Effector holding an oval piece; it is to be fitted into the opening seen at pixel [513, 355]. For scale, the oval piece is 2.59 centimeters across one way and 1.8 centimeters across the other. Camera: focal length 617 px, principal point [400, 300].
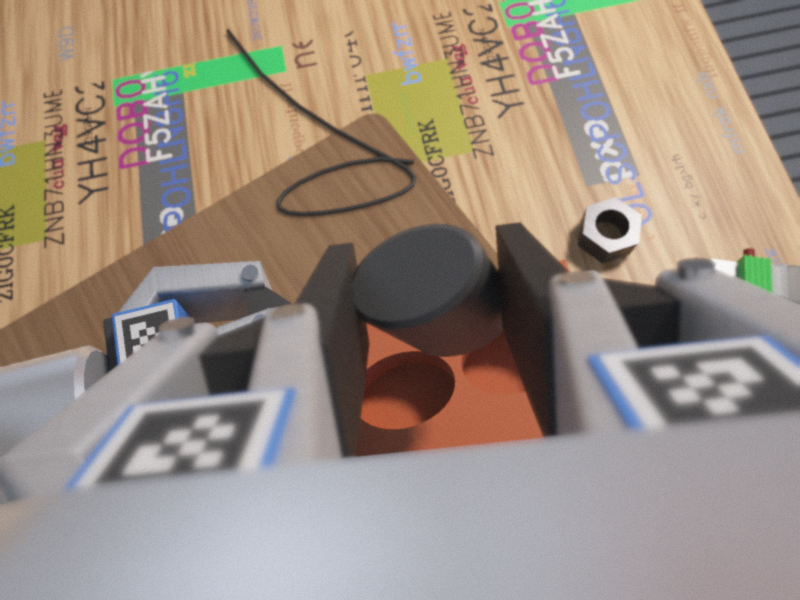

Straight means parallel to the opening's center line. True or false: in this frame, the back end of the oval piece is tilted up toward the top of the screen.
False

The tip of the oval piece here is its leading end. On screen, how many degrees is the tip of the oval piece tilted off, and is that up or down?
5°, up

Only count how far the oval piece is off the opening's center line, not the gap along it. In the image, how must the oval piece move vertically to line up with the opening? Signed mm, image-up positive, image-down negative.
-3 mm

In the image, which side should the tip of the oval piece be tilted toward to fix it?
Left

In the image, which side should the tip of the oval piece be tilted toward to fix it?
Left

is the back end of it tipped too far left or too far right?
left

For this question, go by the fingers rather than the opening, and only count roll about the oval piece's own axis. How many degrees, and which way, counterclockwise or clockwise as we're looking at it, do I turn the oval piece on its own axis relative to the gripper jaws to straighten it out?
12 degrees clockwise

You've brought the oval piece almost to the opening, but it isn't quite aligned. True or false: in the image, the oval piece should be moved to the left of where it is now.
False
